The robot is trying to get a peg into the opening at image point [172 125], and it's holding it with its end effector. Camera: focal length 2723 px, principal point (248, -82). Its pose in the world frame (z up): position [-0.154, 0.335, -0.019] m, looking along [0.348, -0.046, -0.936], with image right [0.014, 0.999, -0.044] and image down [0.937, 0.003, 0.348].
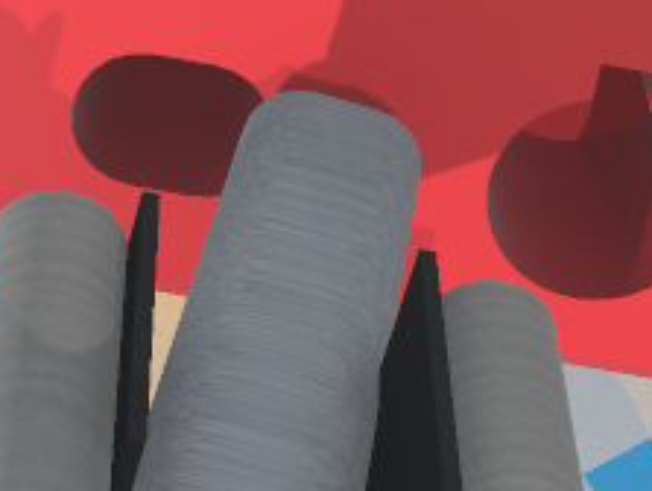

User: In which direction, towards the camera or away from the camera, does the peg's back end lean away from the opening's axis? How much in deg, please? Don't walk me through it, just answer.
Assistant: towards, 0.4 deg
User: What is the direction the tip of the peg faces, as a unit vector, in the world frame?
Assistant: [0.02, 0.09, -1.00]
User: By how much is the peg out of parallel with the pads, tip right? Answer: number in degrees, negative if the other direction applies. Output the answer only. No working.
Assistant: 9.1
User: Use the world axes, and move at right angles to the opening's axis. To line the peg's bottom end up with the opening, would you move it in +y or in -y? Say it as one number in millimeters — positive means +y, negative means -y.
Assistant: -11.4
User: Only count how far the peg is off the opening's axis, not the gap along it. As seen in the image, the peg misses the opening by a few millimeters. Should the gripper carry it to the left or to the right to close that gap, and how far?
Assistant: To the left, 11.3 mm
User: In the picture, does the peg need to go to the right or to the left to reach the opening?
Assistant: It needs to go to the left.
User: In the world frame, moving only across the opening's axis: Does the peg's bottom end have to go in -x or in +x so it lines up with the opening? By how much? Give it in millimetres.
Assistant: -x, 0.3 mm
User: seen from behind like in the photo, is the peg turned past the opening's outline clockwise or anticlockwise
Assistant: clockwise
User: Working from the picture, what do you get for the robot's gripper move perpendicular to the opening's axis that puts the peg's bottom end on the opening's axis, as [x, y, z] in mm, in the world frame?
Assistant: [-0.3, -11.4, 0.0]
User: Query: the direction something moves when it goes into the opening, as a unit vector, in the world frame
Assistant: [0.00, 0.00, -1.00]
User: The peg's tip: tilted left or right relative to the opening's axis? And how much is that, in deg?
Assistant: right, 5.1 deg
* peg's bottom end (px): (331, 155)
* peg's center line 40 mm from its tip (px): (256, 450)
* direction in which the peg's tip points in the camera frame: [0.13, -0.33, 0.93]
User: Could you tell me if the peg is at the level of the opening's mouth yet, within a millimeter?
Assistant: no
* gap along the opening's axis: 4.2 mm
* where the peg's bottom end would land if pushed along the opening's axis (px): (331, 130)
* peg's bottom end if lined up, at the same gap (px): (167, 151)
